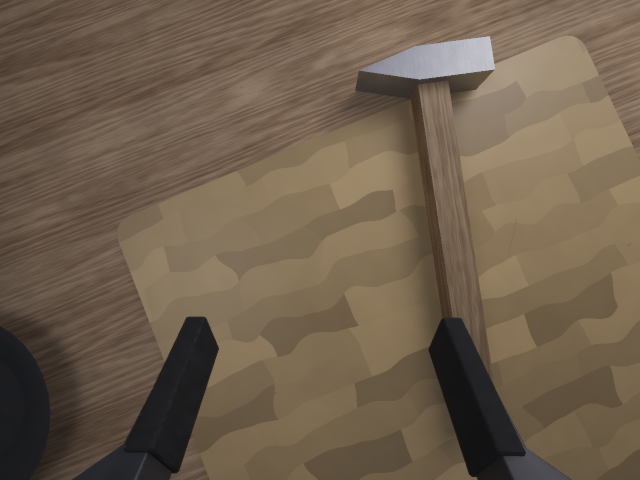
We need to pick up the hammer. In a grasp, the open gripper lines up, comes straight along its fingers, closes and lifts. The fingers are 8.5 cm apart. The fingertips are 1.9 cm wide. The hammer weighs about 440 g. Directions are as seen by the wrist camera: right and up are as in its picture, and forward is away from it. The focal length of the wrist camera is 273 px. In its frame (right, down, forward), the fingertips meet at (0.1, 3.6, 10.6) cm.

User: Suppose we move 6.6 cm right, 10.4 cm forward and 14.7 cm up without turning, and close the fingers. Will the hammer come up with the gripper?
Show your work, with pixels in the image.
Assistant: Open fingertips: (352, 95) and (463, 94)
Their height above the table: 1.4 cm
Way in: clear.
The fingers overlap it by 1.4 cm from their tips.
Width at the pads: 2.3 cm
Once gripped, the pads press on it head-on.
Weight: about 440 g
Center of mass: (434, 97)
The pads can hold that.
Answer: Yes.
